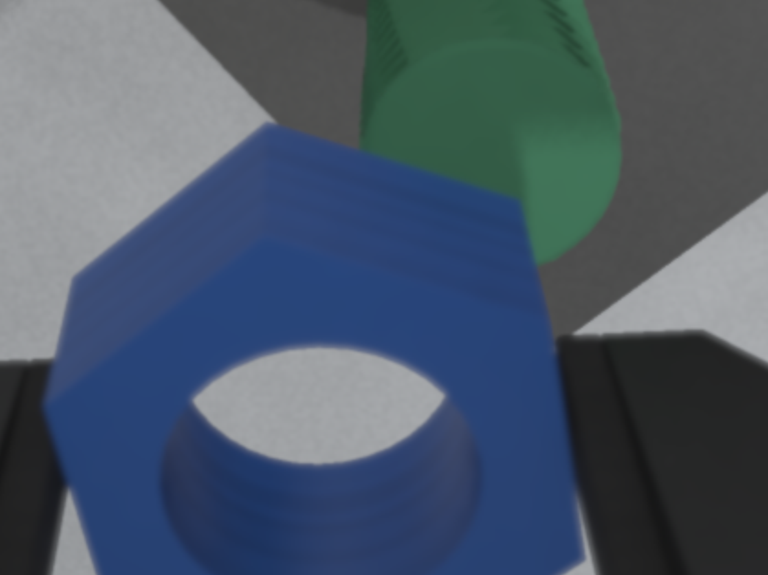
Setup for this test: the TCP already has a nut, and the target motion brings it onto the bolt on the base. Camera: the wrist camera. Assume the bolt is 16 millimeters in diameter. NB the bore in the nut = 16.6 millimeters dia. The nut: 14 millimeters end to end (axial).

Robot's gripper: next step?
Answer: Swing the nut's back end 3° left and 3° closer to the camera, pivoting on its leading end. Move the nut 10.3 mm right and 8.3 mm closer to the camera. Then push it straight on.
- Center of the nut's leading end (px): (317, 346)
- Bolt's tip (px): (491, 162)
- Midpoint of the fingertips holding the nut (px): (314, 376)
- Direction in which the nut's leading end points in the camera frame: [0.02, -0.47, 0.88]
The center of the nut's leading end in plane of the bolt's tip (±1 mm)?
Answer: No
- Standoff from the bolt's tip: 7.5 mm
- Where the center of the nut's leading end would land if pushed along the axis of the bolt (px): (322, 288)
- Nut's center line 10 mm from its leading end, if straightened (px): (309, 436)
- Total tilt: 4°
